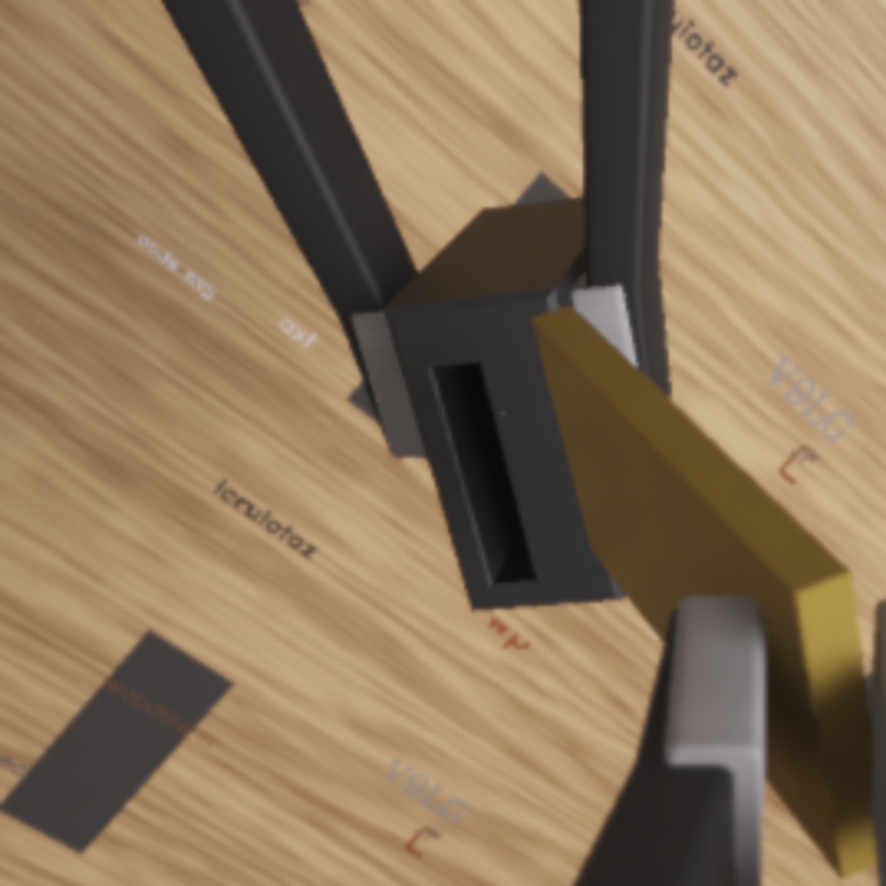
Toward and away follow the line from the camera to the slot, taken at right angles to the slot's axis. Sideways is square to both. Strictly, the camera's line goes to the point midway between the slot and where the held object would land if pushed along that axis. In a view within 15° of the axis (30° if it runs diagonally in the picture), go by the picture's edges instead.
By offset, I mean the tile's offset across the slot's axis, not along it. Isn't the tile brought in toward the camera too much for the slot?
Yes
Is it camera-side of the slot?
Yes.
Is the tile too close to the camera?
Yes.
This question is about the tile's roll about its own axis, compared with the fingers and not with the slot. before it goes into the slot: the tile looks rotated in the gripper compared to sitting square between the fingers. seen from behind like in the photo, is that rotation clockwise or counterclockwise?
counterclockwise
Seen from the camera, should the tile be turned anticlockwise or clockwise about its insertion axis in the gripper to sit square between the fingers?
Clockwise
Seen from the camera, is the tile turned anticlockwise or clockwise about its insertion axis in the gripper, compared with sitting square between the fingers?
Anticlockwise
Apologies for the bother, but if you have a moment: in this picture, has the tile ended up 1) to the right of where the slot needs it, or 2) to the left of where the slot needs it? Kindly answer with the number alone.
1
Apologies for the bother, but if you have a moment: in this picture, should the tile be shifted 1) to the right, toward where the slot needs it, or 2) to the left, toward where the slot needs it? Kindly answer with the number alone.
2
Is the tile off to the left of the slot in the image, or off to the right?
It's off to the right.
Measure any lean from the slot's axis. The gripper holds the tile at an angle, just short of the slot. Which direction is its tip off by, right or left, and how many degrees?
Left, 26 degrees
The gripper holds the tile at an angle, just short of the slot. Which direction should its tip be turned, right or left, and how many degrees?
Right, 26 degrees
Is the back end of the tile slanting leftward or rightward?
It slants rightward.
